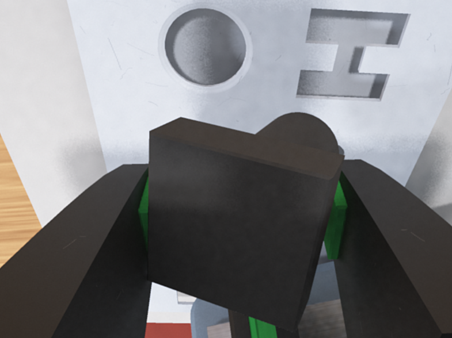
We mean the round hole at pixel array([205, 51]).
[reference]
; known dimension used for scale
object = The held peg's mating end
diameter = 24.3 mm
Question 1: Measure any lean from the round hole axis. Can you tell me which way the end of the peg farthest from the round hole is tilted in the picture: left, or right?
Left
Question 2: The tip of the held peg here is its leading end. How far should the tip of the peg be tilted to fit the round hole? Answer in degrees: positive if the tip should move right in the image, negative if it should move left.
-20.3°
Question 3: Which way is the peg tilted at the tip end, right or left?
Right
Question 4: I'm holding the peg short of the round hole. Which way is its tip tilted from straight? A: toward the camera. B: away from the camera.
B
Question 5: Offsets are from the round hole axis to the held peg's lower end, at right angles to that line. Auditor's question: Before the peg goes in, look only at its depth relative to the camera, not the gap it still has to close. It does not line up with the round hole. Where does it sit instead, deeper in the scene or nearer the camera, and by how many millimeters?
Deeper in the scene, 21 mm
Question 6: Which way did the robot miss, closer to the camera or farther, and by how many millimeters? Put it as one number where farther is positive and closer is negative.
+21 mm
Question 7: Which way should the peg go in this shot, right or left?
It should go left.
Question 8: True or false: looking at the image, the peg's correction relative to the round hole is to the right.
False
